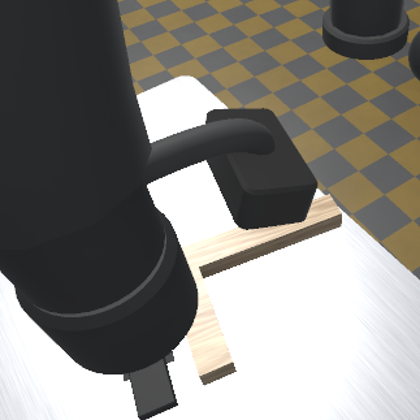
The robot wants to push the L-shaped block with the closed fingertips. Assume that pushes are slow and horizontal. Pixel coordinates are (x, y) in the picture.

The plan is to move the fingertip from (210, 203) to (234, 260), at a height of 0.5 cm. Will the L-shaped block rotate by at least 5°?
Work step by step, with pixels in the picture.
In the picture, it goes mostly down.
The center of mass is at (237, 267).
The push's line passes through the center of mass.
Pushing down, through the center of mass, slides it with almost no turn.
Answer: No.
